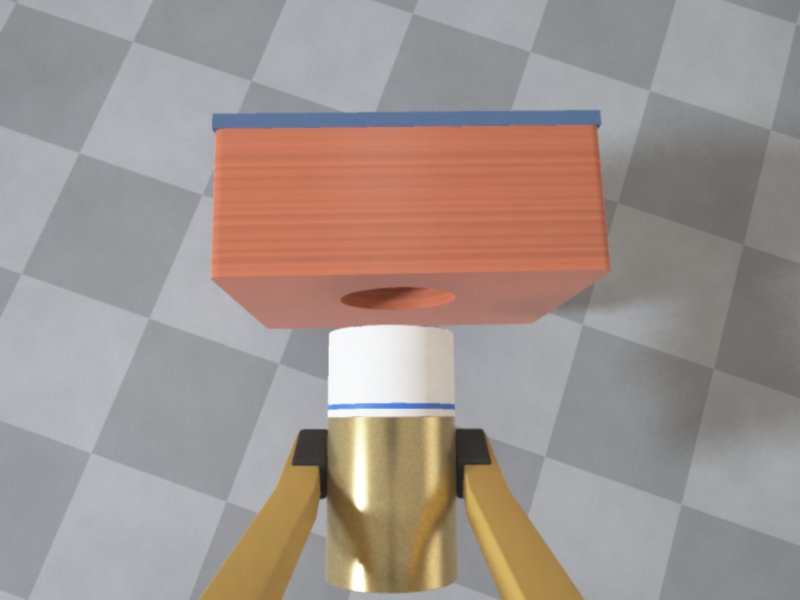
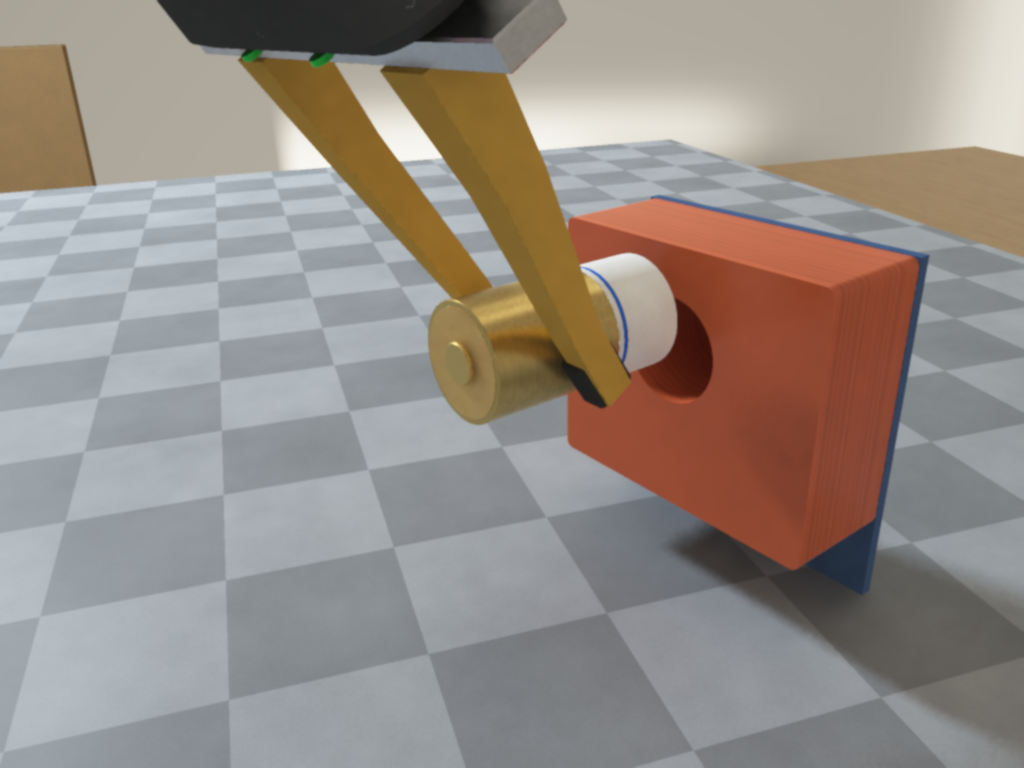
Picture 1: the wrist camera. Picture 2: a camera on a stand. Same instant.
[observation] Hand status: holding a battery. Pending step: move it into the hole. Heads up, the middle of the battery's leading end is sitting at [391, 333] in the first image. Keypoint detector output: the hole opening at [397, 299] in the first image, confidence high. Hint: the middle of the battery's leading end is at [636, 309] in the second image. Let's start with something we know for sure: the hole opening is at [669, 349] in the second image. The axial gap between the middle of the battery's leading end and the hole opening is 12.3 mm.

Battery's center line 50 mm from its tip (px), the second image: [496, 352]
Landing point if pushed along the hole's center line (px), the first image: [390, 288]

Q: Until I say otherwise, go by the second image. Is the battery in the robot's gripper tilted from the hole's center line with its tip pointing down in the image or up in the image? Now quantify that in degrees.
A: Down, 1°
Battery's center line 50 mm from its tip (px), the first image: [391, 530]
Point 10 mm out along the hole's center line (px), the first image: [398, 333]
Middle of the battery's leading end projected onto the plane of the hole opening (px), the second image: [665, 300]
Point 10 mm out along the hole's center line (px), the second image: [646, 358]

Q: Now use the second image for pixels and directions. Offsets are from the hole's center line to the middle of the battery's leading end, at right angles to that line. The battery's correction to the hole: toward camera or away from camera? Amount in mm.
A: Away from camera, 5 mm.
